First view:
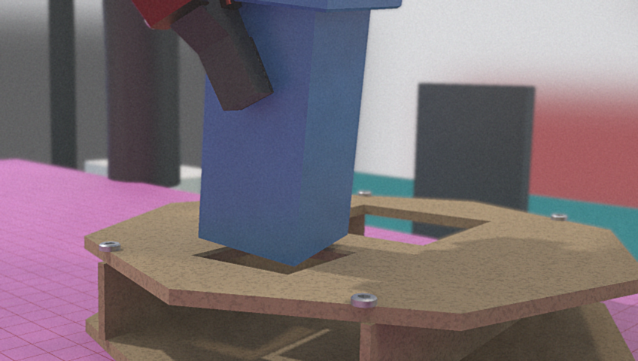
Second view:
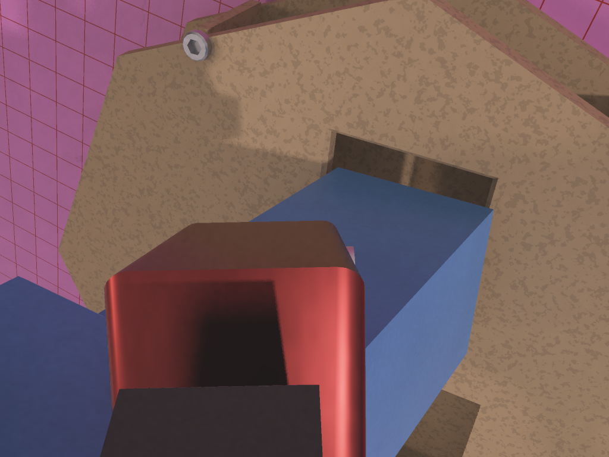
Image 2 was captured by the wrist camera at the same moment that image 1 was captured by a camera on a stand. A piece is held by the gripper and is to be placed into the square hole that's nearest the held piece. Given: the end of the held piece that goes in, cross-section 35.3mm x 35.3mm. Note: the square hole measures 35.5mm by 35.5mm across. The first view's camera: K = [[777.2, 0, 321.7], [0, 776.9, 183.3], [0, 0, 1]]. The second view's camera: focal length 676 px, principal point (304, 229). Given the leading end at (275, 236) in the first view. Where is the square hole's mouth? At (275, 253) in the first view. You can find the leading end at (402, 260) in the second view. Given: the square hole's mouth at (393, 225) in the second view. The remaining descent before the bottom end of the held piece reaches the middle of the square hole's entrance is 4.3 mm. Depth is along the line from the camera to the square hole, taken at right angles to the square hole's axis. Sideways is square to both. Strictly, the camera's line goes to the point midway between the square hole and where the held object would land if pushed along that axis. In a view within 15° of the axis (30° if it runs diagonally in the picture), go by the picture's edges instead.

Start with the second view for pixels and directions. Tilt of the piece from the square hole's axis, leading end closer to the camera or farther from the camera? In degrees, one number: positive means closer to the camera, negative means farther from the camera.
-3
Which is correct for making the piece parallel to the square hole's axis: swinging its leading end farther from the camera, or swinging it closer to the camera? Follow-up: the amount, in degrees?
3° closer
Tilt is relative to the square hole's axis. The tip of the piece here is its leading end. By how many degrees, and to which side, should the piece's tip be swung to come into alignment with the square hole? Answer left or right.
9 degrees, left
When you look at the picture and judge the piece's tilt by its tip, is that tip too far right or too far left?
The tip is too far right.
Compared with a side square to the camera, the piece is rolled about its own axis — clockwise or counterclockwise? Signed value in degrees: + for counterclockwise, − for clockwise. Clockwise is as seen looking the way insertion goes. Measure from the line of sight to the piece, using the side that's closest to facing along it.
33
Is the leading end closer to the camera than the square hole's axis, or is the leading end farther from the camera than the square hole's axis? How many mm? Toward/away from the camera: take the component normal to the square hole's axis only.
4 mm farther
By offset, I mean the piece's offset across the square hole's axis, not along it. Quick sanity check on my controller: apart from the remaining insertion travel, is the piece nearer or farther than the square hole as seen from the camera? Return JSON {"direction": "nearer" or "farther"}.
{"direction": "farther"}
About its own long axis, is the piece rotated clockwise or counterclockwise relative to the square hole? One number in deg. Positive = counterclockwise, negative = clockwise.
6
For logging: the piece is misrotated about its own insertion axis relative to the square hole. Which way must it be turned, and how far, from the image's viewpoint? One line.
clockwise 6 degrees
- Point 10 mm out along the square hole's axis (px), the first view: (276, 222)
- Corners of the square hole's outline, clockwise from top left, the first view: (195, 255), (266, 237), (353, 252), (287, 273)
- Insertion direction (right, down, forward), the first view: [-0.03, 0.99, 0.13]
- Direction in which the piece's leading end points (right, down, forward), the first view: [-0.09, 0.95, 0.29]
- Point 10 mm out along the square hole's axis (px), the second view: (378, 248)
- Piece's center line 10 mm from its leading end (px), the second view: (382, 279)
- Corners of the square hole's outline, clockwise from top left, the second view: (329, 132), (492, 180), (453, 312), (314, 261)
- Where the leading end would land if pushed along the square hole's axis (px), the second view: (408, 250)
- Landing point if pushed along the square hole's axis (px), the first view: (274, 249)
